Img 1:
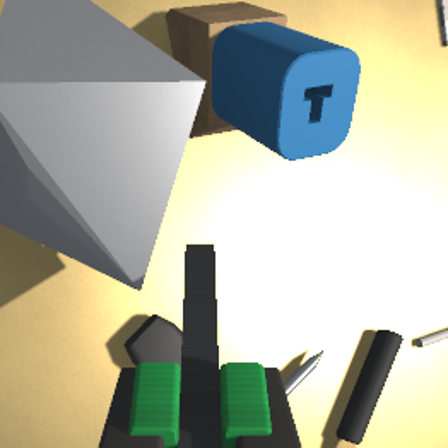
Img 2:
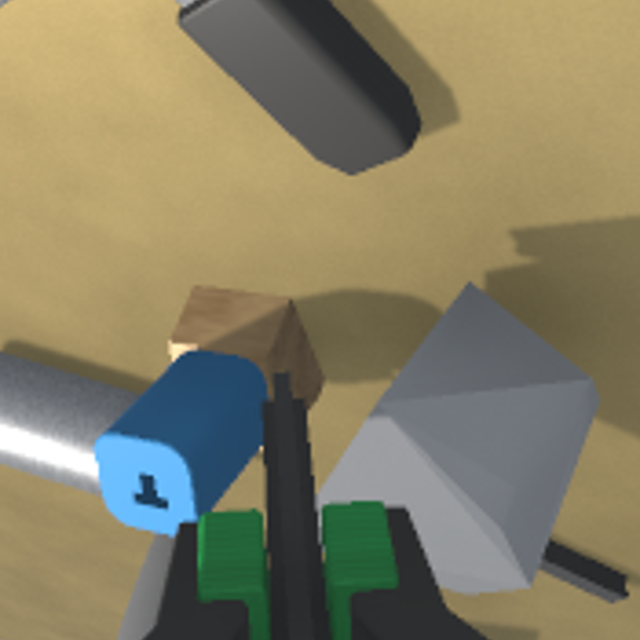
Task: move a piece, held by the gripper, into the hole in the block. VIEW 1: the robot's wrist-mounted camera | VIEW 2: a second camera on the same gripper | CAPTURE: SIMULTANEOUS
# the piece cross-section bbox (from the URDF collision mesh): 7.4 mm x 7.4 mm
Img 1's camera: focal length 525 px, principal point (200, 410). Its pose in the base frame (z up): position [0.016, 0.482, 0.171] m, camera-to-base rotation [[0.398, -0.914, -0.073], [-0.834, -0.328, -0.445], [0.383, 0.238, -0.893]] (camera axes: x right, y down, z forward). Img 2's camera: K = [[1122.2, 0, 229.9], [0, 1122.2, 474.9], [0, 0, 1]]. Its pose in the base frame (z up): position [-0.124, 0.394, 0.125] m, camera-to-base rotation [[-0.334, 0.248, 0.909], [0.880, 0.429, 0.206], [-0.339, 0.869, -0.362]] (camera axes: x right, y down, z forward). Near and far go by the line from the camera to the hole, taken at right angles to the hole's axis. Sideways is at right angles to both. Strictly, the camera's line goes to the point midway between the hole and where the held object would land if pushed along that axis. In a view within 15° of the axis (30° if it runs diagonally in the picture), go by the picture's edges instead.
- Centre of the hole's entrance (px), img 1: (316, 105)
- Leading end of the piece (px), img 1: (200, 255)
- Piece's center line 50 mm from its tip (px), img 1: (200, 395)
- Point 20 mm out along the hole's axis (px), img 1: (370, 130)
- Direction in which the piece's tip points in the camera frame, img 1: [0.00, -0.74, 0.68]
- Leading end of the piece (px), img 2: (282, 390)
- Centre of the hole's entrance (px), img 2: (149, 490)
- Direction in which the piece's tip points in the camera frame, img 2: [0.00, -0.55, 0.84]
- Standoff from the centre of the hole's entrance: 2.5 mm
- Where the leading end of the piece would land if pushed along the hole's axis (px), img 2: (288, 383)
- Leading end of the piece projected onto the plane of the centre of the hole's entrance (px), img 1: (195, 251)

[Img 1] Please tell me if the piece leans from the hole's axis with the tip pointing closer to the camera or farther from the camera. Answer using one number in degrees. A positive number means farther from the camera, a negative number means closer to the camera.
20

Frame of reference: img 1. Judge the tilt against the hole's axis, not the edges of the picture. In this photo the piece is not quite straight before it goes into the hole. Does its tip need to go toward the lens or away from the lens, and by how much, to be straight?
Toward the lens, 20°

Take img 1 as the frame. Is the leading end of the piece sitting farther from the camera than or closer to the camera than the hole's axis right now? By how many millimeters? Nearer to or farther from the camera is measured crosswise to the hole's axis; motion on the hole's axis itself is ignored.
Closer, 7.2 mm

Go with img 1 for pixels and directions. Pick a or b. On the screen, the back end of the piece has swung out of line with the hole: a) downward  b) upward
a

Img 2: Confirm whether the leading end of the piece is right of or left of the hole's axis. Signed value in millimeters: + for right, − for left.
6.8

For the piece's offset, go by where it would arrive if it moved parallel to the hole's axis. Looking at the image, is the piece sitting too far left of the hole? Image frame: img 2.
No
